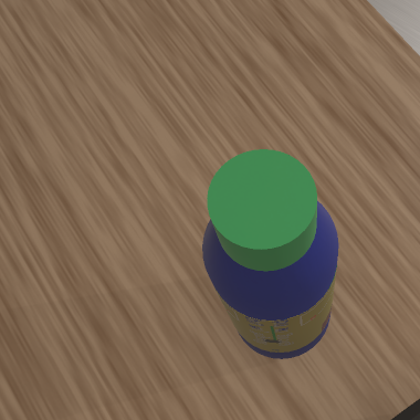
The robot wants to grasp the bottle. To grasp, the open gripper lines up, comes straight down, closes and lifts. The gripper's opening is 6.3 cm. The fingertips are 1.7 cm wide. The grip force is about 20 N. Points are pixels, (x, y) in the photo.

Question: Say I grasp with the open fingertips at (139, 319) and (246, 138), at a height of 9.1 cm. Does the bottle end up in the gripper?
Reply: No.
